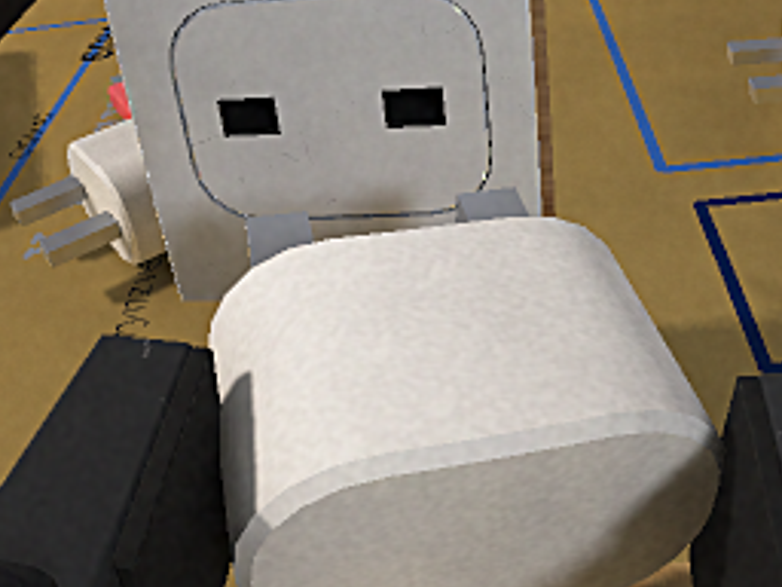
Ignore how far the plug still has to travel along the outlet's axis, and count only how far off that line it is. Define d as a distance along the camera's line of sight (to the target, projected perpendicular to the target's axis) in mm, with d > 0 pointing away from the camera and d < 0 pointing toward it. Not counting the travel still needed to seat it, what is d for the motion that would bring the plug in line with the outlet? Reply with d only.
5.4

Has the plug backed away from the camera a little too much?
No

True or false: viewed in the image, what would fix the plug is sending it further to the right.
False

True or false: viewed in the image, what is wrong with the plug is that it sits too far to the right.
True

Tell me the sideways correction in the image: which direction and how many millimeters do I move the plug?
Left, 8.9 mm

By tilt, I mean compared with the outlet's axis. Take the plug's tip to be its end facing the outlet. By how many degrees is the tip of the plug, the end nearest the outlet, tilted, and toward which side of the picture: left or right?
17° to the left

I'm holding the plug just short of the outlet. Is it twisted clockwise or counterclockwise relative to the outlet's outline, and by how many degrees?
Clockwise, 7 degrees.

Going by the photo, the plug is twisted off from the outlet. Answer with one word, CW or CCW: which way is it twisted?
CW

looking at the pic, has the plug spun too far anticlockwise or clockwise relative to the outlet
clockwise
